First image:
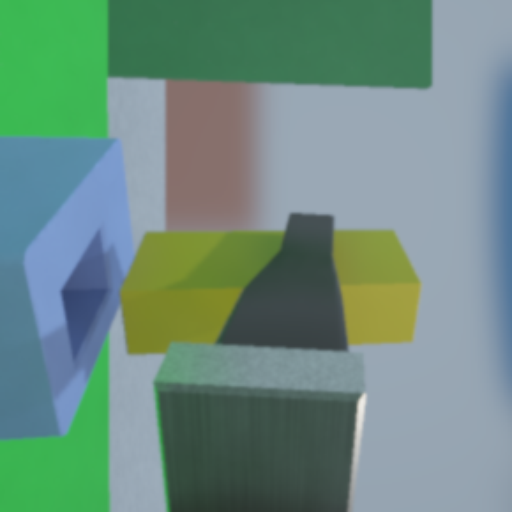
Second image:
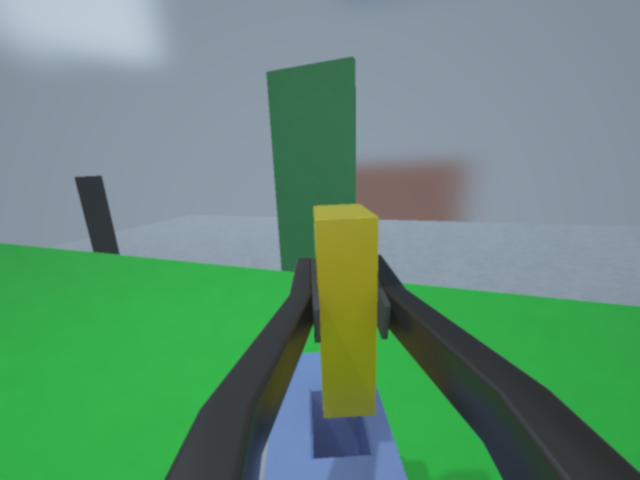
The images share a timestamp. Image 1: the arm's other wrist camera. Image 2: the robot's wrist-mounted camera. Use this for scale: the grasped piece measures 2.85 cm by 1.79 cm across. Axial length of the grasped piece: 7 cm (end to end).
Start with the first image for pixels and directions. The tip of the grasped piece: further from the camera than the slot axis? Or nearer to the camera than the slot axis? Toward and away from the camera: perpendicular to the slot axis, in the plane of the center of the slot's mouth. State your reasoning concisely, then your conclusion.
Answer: The first image: tip at (136, 289), slot at (90, 290)
The second image: tip at (344, 387), slot at (337, 417)
Let g be the gap along the axis, d the offset away from the first image's camera, and s the offset downward in the first image
s ≈ 0.0 mm
In the first image it looks 10.4 mm out along the axis: 0.96 g + 0.29 d = 10.4
In the second image it looks 3.0 mm across the axis (right is positive): 0.48 d + 0.88 s = 3.0
Solving: g = 8.9 mm, d = 6.2 mm
Final answer: Further
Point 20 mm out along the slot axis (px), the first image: (178, 287)
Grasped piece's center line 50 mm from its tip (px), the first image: (332, 284)
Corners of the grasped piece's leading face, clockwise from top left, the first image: (144, 231), (150, 287), (126, 355), (118, 291)
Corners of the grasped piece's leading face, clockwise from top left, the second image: (320, 364), (360, 362), (375, 415), (323, 418)
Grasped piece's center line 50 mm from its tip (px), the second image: (342, 266)
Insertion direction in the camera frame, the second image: [0.04, 0.96, 0.26]
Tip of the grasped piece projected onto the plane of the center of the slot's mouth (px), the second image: (344, 405)
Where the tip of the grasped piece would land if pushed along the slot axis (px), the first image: (98, 290)
